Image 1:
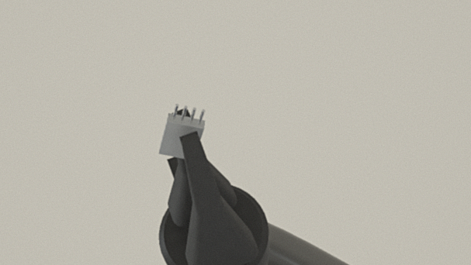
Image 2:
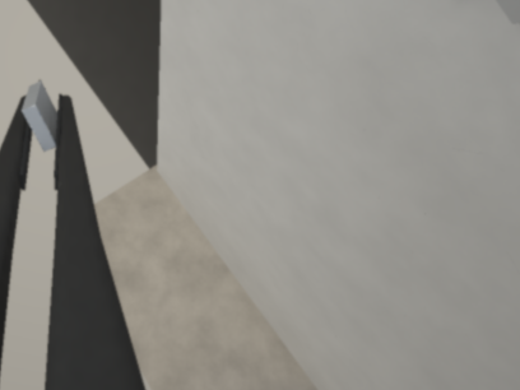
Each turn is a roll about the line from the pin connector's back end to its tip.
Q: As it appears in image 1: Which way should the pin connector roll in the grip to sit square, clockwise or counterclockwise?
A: Counterclockwise
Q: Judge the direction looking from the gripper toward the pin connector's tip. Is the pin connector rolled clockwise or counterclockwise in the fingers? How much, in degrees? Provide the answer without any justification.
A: Counterclockwise, 25°
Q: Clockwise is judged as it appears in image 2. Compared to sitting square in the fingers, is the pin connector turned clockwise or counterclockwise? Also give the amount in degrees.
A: Counterclockwise, 25°
